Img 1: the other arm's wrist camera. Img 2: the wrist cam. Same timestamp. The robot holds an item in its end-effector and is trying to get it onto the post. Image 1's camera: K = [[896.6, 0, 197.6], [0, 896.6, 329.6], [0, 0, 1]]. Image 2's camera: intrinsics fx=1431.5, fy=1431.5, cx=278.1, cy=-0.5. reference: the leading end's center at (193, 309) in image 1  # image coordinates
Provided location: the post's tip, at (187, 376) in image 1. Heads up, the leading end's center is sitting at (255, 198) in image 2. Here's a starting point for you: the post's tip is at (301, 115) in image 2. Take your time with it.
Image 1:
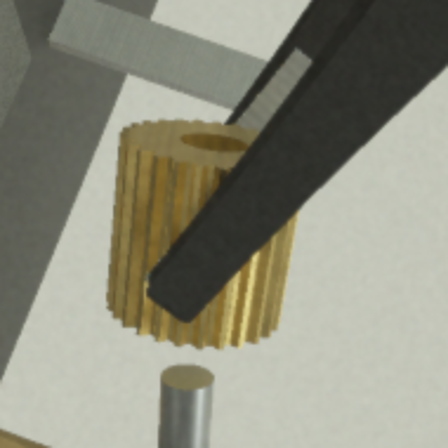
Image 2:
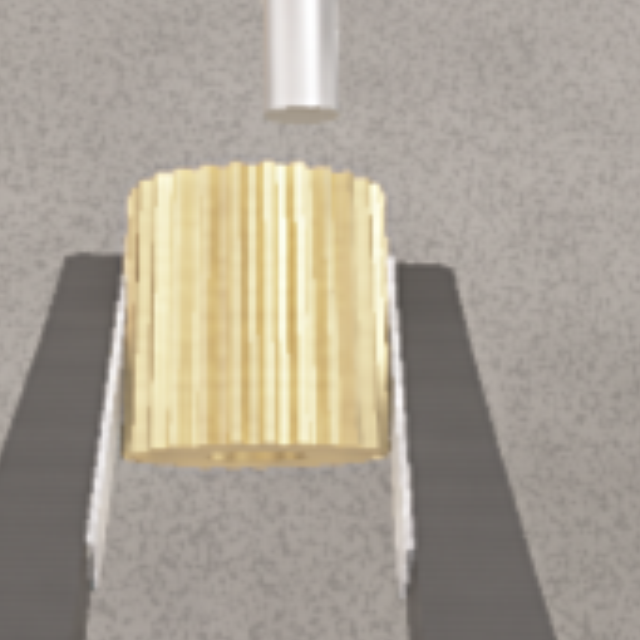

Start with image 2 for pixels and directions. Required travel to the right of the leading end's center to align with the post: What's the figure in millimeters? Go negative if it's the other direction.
4
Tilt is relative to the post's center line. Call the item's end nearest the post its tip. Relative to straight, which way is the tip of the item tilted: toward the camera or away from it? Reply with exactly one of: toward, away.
away
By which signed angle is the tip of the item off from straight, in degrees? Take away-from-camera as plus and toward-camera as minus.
+4°
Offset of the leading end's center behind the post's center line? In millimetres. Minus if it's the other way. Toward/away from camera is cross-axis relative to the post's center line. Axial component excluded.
0
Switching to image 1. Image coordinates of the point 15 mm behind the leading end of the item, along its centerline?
(207, 198)
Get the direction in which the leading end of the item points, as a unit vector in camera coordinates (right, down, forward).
[-0.12, 0.89, 0.43]
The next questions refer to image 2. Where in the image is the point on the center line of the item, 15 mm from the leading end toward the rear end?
(256, 370)
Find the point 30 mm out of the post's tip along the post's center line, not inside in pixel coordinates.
(307, 461)
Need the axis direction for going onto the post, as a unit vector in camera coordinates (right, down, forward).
[-0.01, -0.94, 0.33]
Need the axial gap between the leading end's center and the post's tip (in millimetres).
8
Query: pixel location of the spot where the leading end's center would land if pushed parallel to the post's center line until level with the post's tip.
(255, 114)
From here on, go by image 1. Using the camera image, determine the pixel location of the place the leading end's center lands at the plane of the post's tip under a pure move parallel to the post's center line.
(190, 361)
